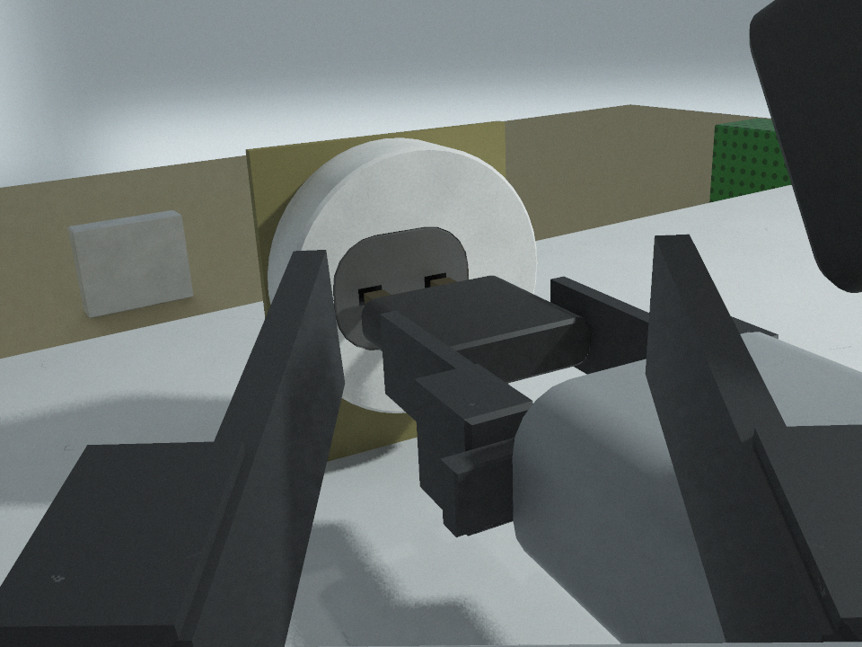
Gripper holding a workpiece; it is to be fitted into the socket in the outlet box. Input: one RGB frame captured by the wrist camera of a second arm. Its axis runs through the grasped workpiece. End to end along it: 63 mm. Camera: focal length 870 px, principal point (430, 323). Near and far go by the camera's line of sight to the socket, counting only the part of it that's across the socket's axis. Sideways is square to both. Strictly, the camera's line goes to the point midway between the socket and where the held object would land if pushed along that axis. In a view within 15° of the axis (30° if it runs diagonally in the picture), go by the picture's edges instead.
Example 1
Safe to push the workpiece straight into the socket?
Yes. It's lined up and straight, so push it straight in.
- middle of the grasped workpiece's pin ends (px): (406, 290)
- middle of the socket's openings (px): (403, 289)
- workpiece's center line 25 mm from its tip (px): (444, 314)
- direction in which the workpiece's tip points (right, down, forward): [-0.45, -0.29, 0.85]
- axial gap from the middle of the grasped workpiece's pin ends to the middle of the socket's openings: 3.0 mm
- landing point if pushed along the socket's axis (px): (402, 288)
